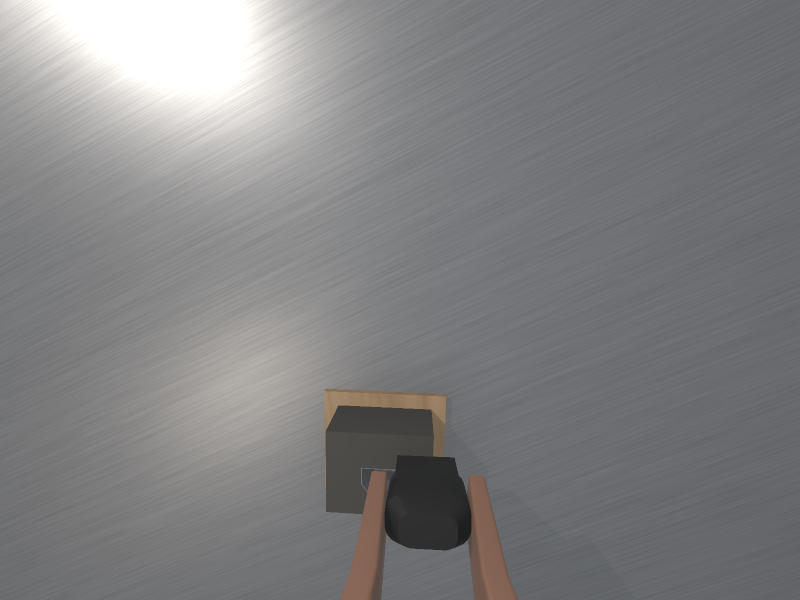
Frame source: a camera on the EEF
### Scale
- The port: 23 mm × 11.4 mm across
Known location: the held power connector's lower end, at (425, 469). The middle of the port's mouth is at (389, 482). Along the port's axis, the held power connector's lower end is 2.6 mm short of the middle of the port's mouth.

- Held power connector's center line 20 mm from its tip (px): (426, 495)
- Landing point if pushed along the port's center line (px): (425, 466)
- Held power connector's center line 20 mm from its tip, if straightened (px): (427, 503)
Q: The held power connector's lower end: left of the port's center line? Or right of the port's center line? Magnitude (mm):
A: Right, 14 mm
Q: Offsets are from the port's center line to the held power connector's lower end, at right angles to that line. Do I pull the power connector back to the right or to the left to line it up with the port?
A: left
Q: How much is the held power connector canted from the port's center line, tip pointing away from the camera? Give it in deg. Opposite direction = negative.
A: +9
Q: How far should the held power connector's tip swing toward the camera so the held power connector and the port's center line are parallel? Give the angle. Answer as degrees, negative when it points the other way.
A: +9
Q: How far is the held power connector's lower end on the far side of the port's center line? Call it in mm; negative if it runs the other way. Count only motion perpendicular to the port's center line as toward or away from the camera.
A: -8
